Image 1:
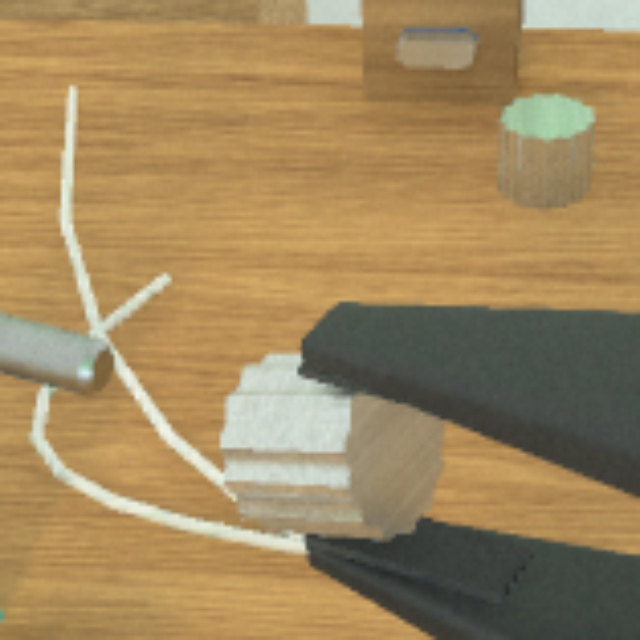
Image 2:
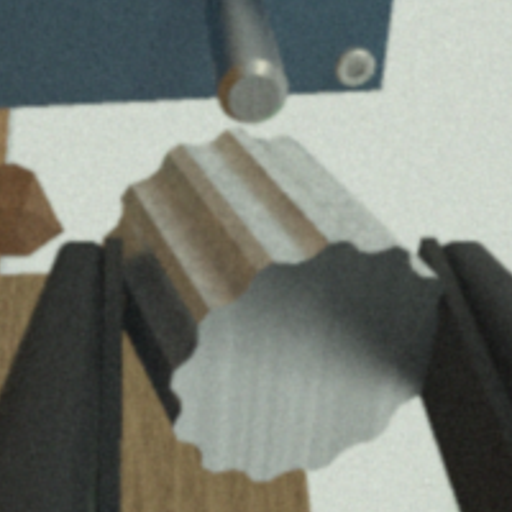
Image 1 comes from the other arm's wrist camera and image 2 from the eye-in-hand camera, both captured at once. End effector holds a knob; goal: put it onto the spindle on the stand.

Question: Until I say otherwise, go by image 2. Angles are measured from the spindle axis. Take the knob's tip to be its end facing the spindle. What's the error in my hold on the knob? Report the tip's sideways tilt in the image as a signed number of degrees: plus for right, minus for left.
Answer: -18°
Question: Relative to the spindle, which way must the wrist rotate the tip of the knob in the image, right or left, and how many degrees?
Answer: Right, 18 degrees
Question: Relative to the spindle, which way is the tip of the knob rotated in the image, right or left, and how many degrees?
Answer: Left, 18 degrees
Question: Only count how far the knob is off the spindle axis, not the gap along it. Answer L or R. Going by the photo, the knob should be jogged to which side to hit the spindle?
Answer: R
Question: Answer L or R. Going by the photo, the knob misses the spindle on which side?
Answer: L
